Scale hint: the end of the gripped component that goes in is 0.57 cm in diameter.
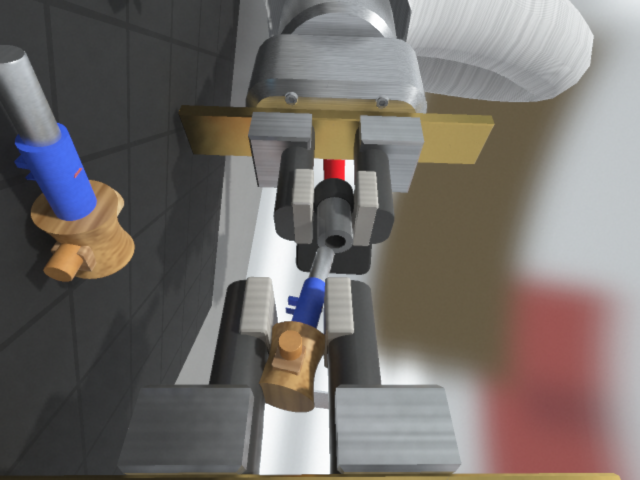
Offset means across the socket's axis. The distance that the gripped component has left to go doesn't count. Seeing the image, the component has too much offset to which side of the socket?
The left

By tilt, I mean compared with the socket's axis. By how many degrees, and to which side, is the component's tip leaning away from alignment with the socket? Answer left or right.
13 degrees, right

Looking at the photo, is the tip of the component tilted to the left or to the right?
To the right.

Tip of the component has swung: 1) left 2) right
2

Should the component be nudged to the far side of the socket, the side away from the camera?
No

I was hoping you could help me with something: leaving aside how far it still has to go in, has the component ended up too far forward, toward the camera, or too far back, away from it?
back

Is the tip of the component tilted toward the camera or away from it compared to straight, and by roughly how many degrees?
Away from the camera, 4°

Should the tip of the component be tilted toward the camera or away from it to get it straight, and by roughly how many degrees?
Toward the camera, 4°
